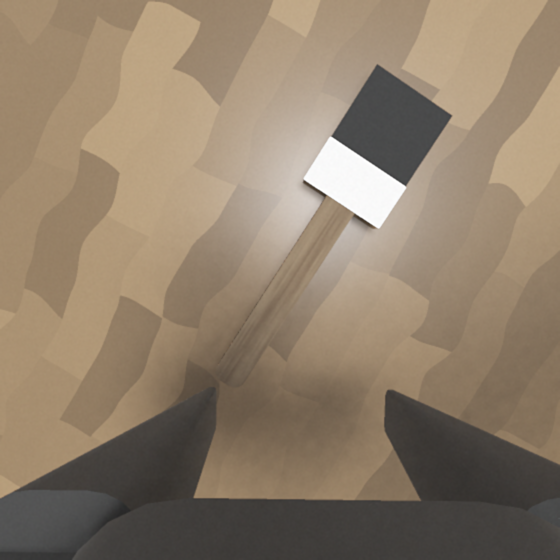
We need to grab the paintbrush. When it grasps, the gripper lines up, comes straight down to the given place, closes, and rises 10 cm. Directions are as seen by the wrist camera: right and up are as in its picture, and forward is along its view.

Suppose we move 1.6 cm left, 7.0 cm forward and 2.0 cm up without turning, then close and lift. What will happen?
It's held firmly, and lifts cleanly.

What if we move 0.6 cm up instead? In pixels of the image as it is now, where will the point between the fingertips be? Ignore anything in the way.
[300, 393]

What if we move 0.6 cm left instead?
[284, 408]

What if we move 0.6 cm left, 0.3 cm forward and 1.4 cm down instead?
[286, 441]

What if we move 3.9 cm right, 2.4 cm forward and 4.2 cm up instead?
[382, 297]
